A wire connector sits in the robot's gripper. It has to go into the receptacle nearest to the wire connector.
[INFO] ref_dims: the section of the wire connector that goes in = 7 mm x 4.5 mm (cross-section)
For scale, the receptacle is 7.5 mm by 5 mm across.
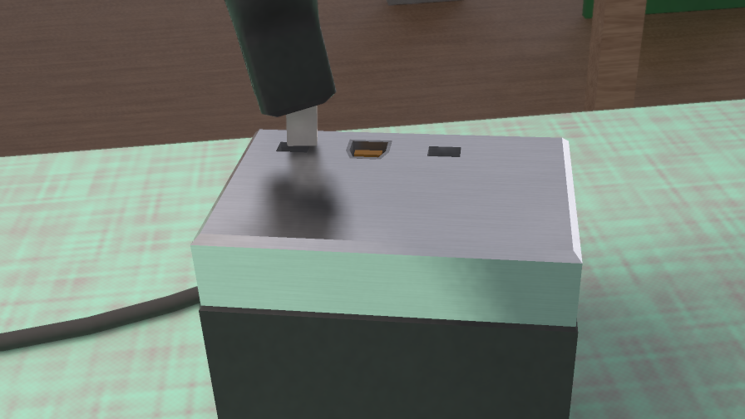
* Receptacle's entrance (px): (293, 147)
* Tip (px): (302, 143)
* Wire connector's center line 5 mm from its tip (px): (302, 123)
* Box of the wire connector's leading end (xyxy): [287, 140, 317, 146]
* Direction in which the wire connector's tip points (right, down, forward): [-0.01, 0.92, 0.40]
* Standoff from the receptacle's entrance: 1.0 mm
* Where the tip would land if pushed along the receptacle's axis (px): (302, 147)

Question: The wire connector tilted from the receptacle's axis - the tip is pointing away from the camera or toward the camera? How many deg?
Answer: 7° toward

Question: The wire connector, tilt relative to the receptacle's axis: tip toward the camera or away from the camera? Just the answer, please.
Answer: Toward

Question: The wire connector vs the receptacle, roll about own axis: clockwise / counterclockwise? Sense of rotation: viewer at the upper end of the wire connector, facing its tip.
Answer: Counterclockwise

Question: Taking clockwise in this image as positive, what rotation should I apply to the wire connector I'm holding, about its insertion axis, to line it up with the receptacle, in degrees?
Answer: +10°

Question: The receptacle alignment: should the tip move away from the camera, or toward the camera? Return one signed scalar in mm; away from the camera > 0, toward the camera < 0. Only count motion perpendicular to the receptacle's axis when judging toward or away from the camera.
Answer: 0.5

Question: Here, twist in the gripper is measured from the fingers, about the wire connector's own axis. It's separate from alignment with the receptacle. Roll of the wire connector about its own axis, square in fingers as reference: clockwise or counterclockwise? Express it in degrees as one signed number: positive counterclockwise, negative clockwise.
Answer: -13

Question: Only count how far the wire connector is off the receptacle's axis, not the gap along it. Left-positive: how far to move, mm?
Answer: 2.2 mm

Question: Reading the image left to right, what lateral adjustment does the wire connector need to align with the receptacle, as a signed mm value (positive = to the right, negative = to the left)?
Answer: -2.2 mm
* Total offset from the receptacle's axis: 2.2 mm
